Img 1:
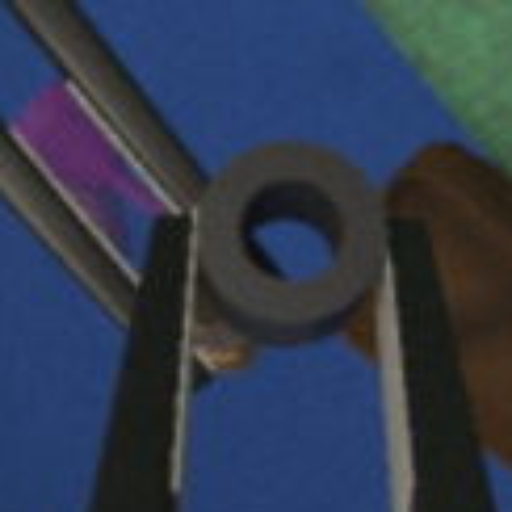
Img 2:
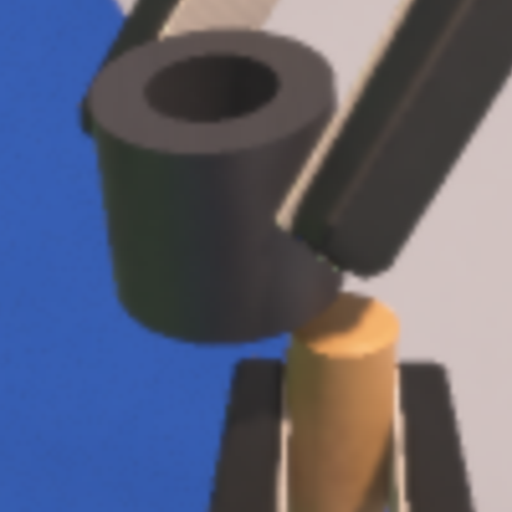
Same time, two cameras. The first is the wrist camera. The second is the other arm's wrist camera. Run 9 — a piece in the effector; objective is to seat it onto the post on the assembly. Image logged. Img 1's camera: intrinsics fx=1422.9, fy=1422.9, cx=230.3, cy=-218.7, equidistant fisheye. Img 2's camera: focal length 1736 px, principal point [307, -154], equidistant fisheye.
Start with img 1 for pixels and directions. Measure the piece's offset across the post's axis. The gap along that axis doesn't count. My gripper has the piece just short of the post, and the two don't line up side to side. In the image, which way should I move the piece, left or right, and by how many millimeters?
Left, 10 mm
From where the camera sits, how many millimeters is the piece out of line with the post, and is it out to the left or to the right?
10 mm, to the right
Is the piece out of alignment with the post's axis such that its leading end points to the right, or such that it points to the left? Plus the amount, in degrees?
Left, 1°
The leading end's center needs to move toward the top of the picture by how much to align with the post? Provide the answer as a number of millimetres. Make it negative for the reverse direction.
-3
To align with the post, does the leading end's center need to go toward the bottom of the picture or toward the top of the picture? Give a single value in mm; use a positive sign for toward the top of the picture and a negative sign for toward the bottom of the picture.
-3
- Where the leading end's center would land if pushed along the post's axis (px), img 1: [286, 266]
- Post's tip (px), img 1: [200, 293]
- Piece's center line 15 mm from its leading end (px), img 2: [216, 133]
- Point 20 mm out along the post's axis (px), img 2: [351, 117]
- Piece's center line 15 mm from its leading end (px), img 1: [290, 238]
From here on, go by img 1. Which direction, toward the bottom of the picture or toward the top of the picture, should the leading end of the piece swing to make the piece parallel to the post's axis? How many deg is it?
Up, 5°
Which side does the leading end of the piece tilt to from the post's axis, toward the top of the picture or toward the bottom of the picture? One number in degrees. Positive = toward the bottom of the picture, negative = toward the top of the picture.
+5
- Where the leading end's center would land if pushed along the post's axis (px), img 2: [230, 288]
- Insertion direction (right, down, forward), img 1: [0.03, 0.44, 0.90]
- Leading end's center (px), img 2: [230, 275]
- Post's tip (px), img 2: [344, 318]
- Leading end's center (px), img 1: [286, 265]
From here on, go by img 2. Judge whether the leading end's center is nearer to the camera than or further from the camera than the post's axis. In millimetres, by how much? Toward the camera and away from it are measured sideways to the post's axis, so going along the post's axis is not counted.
Further, 4 mm
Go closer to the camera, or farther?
Closer.
